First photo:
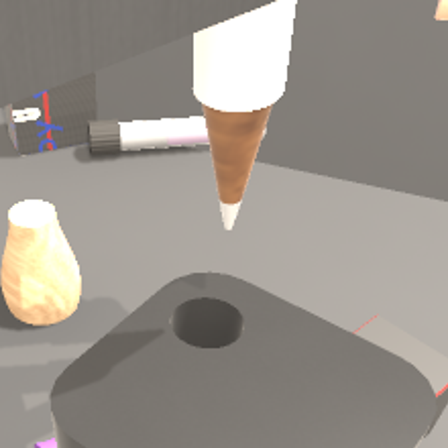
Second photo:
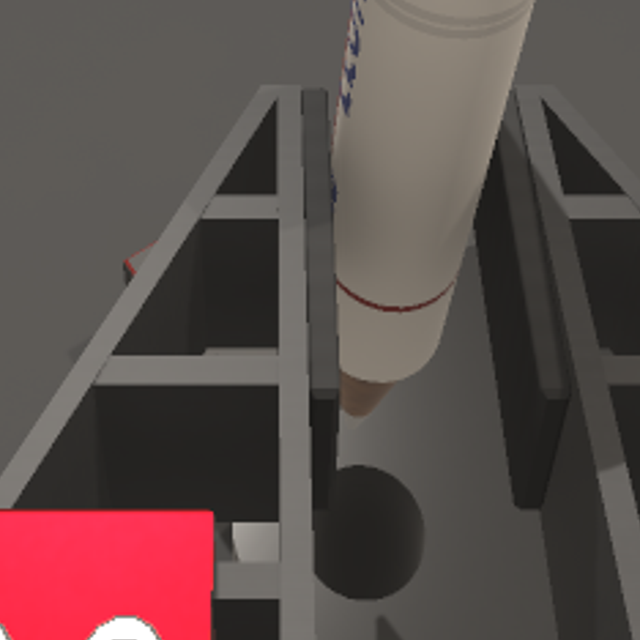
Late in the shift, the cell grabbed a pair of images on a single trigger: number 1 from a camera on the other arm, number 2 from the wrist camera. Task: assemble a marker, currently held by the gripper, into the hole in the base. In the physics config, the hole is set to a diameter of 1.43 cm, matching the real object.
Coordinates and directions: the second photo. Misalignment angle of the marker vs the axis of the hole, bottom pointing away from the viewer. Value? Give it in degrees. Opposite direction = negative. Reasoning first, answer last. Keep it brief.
If it were straight, the marker would be seen about 27° from end-on
It's seen about 24° from end-on
Its tail end leans 27 - 24 = 3° toward the viewer, so its bottom points away from the viewer
Final answer: +3

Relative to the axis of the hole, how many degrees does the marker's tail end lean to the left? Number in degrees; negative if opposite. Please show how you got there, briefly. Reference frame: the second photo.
Bottom at (352, 423)
50 mm back along its center line: (408, 154)
If it were straight, that would be at (373, 115)
The difference has a component of 38.0 px to the right
At about 12.11 px/mm, that's 38.0 / 12.11 = 3.1 mm
Its tail end leans asin(3.1 / 50) = 4° that way, so its bottom points to the left
Final answer: -4

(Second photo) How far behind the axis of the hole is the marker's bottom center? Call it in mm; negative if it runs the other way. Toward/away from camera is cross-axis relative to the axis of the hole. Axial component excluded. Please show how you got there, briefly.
The second photo: bottom at (352, 423), hole at (362, 530)
The first photo: bottom at (228, 227), hole at (207, 322)
Let g be the gap along the axis, d the offset away from the second photo's camera, and s the offset to the right in the second photo
s ≈ -2.0 mm
In the second photo it looks 9.5 mm out along the axis: 0.41 g + 0.91 d + 0.01 s = 9.5
In the first photo it looks 16.0 mm out along the axis: 0.75 g + 0.09 d - 0.66 s = 16.0
Solving: g = 19.4 mm, d = 1.7 mm
Final answer: +1.7

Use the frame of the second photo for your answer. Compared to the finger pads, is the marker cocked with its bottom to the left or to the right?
left
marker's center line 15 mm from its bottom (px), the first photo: (234, 143)
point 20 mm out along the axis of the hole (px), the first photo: (219, 231)
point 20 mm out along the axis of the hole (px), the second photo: (369, 440)
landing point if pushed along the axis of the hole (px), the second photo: (346, 511)
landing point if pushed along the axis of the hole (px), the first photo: (215, 315)
